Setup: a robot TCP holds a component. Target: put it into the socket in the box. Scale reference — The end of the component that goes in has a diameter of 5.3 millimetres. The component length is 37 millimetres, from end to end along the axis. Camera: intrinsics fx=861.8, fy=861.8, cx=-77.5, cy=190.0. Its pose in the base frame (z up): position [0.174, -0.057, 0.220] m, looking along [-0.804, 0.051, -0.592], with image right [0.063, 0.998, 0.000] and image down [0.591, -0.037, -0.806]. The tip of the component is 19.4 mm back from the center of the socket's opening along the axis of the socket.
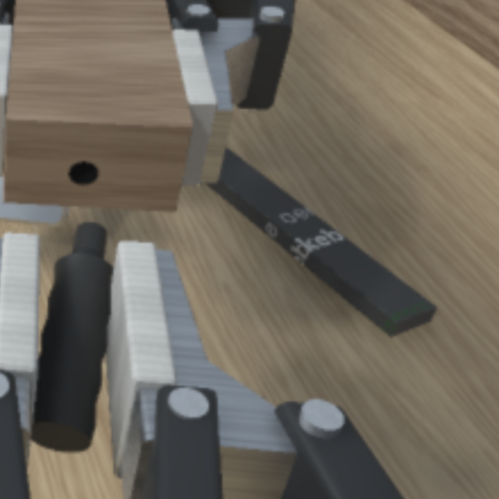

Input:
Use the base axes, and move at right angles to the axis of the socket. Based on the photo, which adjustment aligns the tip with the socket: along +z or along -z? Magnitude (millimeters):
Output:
-z, 3 mm
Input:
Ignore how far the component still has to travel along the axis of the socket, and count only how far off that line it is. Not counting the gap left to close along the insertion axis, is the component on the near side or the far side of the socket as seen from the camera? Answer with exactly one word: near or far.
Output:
near
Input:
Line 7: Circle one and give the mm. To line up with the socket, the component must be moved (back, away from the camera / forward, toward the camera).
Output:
Back, away from the camera, 2 mm
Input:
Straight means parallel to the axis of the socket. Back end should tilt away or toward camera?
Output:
toward
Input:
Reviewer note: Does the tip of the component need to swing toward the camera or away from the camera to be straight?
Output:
The tip needs to swing 11.2° away from the camera.
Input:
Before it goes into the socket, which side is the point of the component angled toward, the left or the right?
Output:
It's angled toward the right.
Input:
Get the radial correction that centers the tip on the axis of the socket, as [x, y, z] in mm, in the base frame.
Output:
[-0.2, -0.5, -2.5]
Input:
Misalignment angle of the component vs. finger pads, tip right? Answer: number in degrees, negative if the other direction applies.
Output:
7.5
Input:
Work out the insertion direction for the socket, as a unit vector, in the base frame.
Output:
[-0.98, 0.18, 0.03]
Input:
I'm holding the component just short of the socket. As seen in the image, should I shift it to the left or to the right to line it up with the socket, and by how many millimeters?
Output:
To the left, 1 mm
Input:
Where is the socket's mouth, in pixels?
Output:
(83, 173)
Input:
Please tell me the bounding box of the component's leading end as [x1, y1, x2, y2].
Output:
[75, 221, 107, 241]
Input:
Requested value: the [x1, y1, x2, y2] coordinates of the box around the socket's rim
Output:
[68, 161, 98, 185]
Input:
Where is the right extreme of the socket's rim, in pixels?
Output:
(98, 172)
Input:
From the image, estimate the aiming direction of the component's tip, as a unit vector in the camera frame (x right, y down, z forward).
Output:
[0.25, -0.75, 0.61]
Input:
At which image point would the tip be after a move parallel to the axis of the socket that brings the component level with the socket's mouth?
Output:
(88, 162)
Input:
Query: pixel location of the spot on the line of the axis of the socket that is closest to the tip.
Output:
(86, 242)
